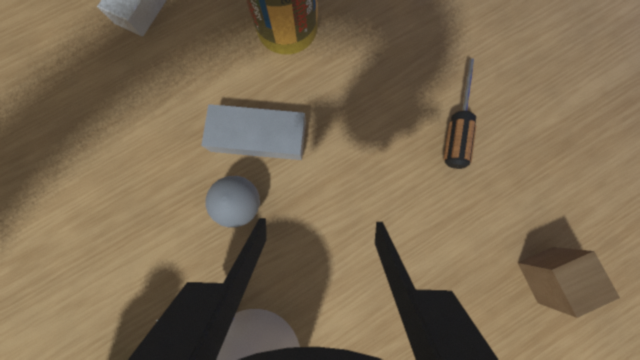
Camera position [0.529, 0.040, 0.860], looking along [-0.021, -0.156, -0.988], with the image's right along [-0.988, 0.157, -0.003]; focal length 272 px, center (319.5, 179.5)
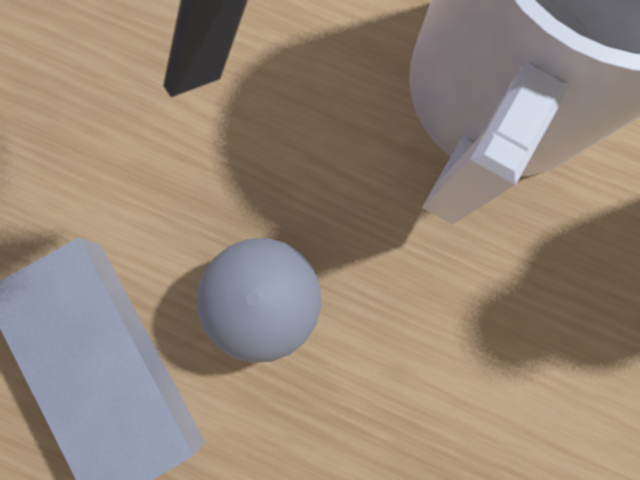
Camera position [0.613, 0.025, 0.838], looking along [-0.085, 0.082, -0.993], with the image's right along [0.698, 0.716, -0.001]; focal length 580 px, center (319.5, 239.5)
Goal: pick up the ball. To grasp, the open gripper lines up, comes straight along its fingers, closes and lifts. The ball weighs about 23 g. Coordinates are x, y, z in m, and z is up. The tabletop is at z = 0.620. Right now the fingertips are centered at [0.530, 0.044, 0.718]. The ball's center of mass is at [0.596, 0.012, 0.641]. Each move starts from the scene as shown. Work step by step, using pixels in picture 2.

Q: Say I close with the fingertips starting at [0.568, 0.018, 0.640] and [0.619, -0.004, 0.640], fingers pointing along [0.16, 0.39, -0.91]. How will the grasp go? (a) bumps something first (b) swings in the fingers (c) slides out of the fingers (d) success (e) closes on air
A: Open fingertips: [215, 228] and [273, 382]
Their height above the table: 0.020 m
Way in: clear.
The fingers overlap it by 0.019 m from their tips.
Width at the pads: 0.040 m
Once gripped, the pads press on it about 10° from head-on.
Weight: about 23 g
Center of mass: [259, 299]
The pads can hold that.
Answer: d

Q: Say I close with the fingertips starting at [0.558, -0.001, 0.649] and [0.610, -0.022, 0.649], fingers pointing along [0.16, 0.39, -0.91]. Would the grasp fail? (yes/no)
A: Open fingertips: [149, 243] and [208, 406]
Their height above the table: 0.029 m
Way in: clear.
Between the pads: nothing. They close 0.003 m short of it.
Answer: yes

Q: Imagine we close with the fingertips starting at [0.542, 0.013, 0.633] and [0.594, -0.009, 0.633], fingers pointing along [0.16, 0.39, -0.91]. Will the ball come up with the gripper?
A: Open fingertips: [160, 189] and [214, 336]
Their height above the table: 0.013 m
Way in: a finger hits the ball at [210, 337].
Answer: No.

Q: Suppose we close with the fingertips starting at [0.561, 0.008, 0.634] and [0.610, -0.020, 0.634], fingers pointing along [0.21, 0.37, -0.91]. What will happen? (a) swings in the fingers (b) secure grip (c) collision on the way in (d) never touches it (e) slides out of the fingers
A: Open fingertips: [185, 237] and [221, 393]
Their height above the table: 0.014 m
Way in: clear.
The fingers overlap it by 0.011 m from their tips.
They meet a corner or a slope.
That's too steep for friction to hold.
Answer: e

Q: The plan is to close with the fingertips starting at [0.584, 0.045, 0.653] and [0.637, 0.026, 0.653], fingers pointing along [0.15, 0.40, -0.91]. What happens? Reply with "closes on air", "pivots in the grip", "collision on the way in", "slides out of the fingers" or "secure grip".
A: Open fingertips: [303, 200] and [375, 360]
Their height above the table: 0.033 m
Way in: clear.
Between the pads: nothing. They close 0.002 m to the side of it.
Answer: closes on air
